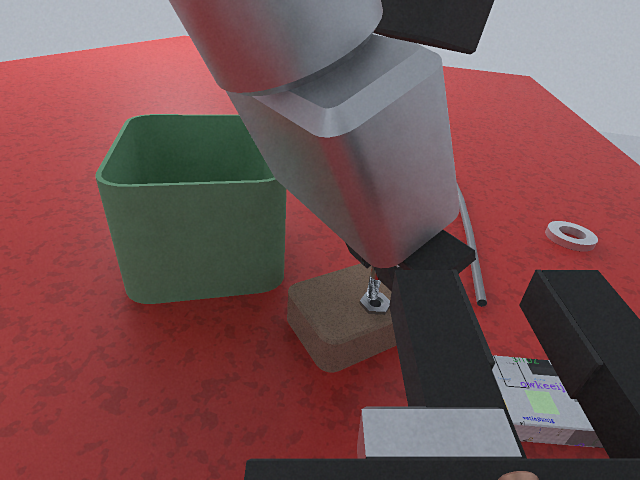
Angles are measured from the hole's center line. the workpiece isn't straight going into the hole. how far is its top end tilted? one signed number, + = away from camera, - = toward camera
-6°

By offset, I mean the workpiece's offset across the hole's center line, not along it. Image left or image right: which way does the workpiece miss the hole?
Image left

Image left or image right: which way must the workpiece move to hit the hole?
Image right
